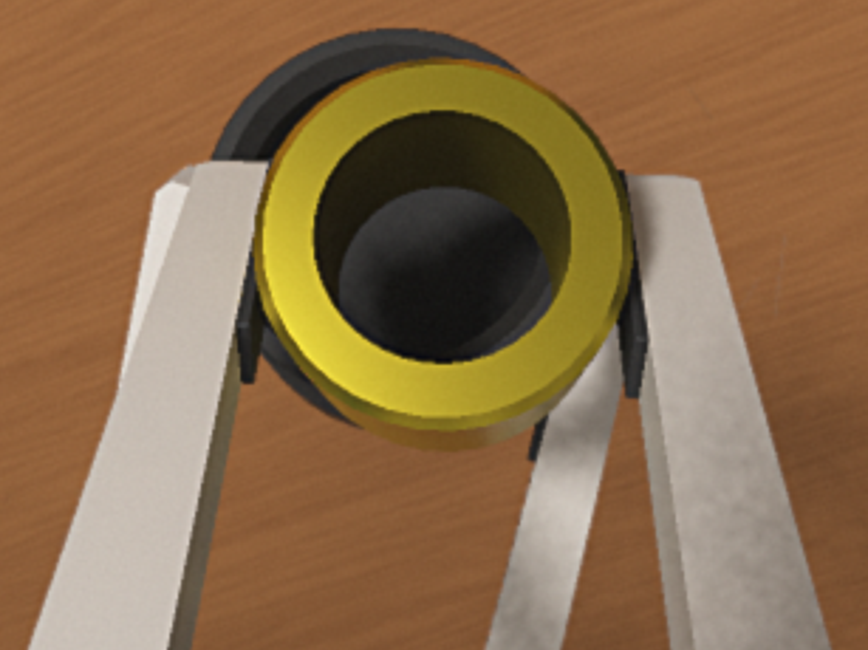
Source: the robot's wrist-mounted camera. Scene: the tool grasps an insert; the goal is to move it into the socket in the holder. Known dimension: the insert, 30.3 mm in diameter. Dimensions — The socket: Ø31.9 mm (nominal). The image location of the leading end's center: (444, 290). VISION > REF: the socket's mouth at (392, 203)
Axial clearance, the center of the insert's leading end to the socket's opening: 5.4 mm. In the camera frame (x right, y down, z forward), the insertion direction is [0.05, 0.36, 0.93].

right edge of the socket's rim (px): (547, 201)
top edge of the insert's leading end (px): (442, 140)
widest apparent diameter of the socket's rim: 308 px
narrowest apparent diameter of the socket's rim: 294 px
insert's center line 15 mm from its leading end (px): (442, 258)
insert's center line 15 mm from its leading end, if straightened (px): (441, 251)
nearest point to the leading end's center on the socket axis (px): (389, 188)
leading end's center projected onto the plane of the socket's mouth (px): (445, 302)
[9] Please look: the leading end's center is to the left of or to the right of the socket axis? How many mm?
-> right, 5.4 mm
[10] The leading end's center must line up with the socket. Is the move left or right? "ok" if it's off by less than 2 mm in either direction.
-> left
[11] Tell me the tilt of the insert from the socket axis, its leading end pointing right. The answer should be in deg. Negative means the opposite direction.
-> -1
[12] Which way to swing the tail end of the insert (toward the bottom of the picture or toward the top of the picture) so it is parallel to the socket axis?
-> up
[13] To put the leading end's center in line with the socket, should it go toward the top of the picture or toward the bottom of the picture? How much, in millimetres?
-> up, 10.4 mm
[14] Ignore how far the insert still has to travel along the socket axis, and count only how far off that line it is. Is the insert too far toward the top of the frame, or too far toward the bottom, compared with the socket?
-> Too far toward the bottom
